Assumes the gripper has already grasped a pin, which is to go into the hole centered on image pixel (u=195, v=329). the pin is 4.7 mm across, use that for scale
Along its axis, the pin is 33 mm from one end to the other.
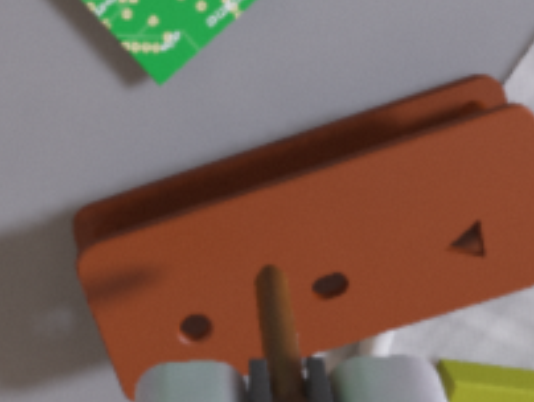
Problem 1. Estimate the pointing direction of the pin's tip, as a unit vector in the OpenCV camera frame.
[0.05, -0.59, 0.81]
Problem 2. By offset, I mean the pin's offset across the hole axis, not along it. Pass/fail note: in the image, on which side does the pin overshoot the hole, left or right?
Right
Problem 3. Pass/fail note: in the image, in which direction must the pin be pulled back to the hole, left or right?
Left
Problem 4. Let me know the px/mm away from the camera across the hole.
5.4
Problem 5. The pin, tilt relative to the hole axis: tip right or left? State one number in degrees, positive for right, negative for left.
7
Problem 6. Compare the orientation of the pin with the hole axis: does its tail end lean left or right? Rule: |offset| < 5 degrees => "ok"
left
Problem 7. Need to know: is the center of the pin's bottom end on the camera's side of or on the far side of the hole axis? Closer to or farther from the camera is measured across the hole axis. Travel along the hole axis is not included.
camera's side
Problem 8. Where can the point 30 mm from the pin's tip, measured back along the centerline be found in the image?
x=287, y=395
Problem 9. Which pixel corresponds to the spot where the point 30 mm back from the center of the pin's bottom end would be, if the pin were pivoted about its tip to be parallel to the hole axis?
x=316, y=387
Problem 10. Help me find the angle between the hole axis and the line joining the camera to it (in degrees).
31 degrees
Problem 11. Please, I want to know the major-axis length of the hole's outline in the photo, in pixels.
31 px
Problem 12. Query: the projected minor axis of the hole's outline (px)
26 px
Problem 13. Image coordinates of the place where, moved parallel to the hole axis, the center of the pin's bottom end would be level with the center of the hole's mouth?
x=256, y=239
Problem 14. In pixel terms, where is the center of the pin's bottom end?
x=269, y=272
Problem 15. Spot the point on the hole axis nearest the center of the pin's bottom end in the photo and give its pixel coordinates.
x=204, y=365
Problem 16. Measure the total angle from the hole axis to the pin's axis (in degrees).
7 degrees
